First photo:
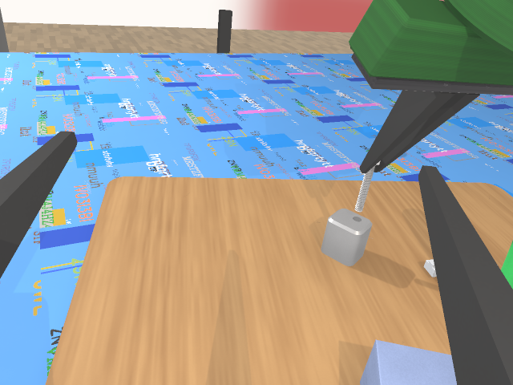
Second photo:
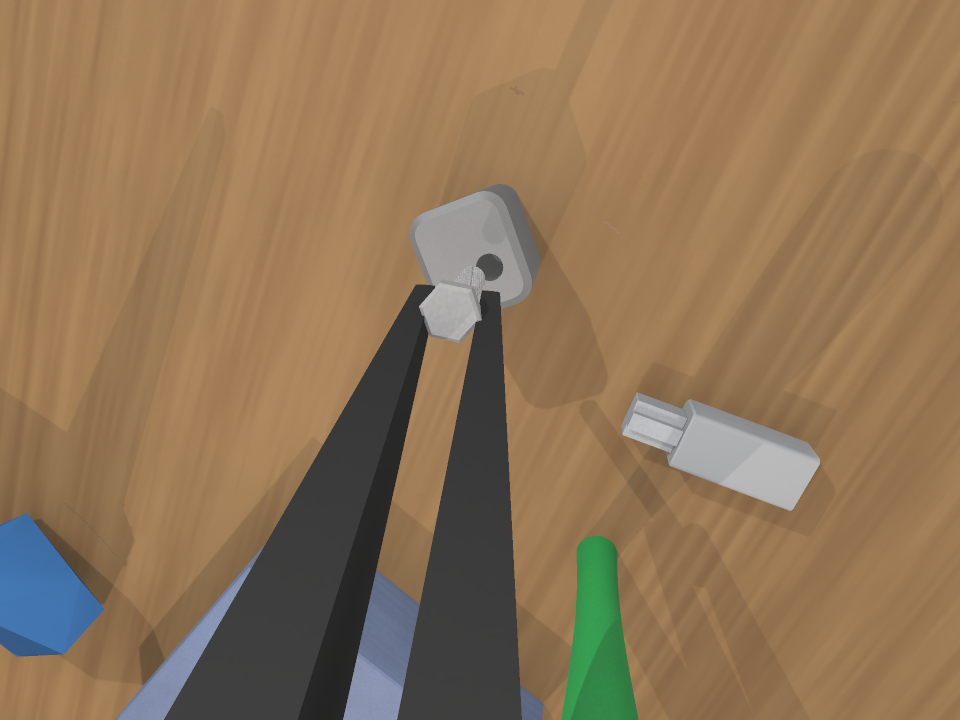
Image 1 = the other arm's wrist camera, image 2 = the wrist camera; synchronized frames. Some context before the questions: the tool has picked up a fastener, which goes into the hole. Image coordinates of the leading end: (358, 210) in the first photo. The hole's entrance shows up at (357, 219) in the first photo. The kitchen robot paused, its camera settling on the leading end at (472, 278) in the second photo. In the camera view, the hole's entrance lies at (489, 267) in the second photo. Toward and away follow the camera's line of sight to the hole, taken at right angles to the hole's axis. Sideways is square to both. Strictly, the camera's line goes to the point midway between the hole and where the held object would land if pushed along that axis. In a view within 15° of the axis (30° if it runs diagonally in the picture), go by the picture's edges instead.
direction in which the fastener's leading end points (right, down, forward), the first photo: [-0.14, 0.89, 0.43]
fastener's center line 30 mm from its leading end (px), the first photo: (369, 173)
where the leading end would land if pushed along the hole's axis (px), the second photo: (479, 271)
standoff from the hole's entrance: 9 mm
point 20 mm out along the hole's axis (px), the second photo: (476, 283)

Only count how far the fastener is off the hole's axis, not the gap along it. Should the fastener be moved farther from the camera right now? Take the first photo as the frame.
Yes

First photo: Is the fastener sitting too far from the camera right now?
No

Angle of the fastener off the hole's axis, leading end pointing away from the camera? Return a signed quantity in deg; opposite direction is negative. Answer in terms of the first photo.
-6

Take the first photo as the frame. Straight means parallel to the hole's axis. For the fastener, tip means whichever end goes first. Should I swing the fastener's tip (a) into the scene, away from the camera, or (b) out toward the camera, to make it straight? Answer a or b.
a
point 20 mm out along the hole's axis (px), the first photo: (363, 196)
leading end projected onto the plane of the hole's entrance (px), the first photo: (355, 220)

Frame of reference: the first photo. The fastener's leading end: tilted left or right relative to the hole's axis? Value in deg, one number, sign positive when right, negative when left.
0
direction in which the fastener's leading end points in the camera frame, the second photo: [0.08, -0.26, 0.96]

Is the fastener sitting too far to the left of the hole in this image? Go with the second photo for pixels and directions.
Yes

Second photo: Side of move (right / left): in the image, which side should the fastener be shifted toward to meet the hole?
Right
